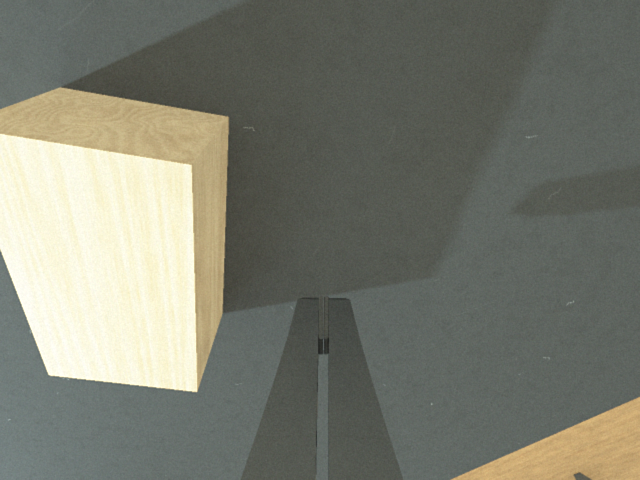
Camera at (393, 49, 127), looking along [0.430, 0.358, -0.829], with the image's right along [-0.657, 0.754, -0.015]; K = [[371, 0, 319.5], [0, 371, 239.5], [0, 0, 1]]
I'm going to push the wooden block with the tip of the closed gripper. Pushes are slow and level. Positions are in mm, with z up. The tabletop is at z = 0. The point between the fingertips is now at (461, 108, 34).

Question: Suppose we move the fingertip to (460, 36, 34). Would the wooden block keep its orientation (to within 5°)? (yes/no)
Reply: no

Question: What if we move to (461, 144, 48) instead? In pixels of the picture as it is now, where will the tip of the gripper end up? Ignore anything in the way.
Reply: (401, 383)
